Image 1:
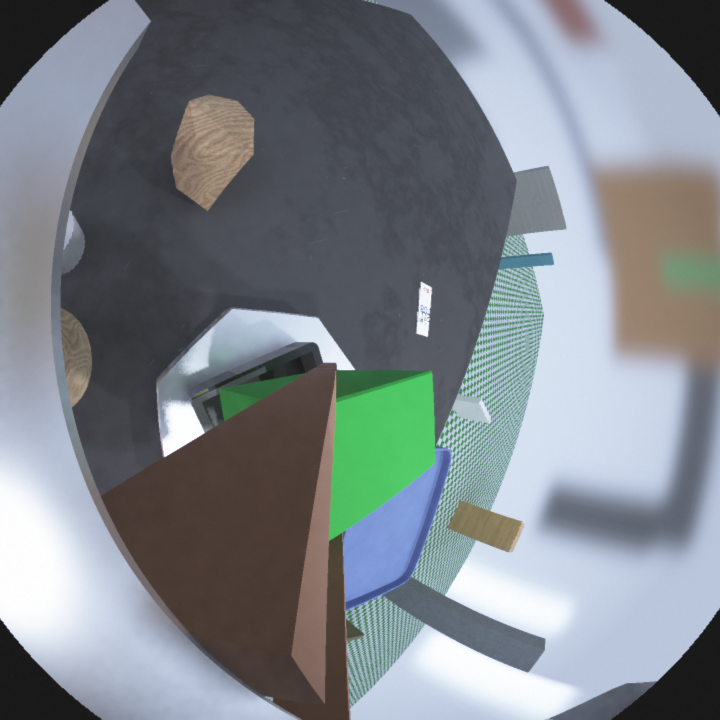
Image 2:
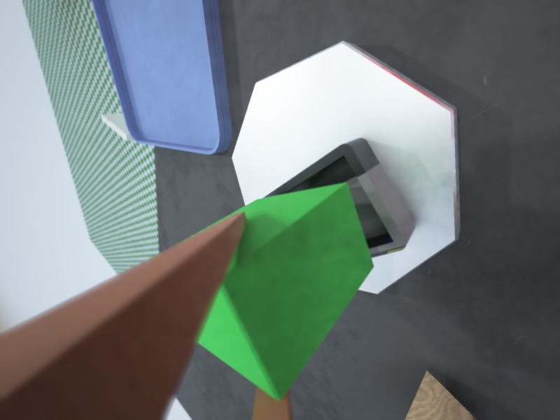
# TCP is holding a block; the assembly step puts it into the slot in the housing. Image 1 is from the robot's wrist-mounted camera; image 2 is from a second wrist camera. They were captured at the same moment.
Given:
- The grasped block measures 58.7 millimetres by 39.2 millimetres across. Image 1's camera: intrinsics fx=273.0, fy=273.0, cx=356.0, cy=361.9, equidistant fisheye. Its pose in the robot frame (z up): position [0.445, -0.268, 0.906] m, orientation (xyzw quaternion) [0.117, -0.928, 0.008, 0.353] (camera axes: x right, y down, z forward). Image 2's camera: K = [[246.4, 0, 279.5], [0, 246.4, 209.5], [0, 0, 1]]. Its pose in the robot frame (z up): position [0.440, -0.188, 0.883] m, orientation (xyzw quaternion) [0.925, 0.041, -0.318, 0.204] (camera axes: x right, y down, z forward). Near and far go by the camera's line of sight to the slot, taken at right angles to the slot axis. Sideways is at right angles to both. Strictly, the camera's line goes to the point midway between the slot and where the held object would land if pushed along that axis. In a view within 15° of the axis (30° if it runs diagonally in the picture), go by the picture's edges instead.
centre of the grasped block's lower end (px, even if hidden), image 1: (282, 418)
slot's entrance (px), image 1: (275, 413)
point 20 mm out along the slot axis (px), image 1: (294, 424)
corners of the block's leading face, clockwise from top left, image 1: (220, 390), (323, 371), (331, 437), (236, 471)
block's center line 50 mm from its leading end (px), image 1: (356, 438)
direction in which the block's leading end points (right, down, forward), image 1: [-0.72, 0.01, 0.70]
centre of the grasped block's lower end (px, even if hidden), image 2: (308, 227)
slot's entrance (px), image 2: (316, 221)
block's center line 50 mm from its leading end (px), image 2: (232, 290)
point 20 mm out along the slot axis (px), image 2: (295, 238)
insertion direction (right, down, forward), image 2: [0.60, -0.35, 0.71]
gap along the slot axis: 8 mm
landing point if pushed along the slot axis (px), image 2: (316, 221)
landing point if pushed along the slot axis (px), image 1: (275, 414)

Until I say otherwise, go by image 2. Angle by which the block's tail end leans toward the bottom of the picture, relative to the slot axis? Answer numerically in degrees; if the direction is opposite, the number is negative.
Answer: +1

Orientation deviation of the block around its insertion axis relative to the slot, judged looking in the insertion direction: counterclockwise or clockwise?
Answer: clockwise

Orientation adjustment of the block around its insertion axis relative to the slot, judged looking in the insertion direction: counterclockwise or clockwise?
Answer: counterclockwise

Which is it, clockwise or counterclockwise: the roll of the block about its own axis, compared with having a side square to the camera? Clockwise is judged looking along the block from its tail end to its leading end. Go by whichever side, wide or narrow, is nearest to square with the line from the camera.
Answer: clockwise

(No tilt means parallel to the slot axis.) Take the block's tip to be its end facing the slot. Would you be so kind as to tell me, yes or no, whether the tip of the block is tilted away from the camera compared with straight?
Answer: No

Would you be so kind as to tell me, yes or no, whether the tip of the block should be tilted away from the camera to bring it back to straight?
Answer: Yes

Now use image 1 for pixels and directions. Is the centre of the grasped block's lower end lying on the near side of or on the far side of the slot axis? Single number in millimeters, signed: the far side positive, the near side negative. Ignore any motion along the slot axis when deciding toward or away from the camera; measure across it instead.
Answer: 0
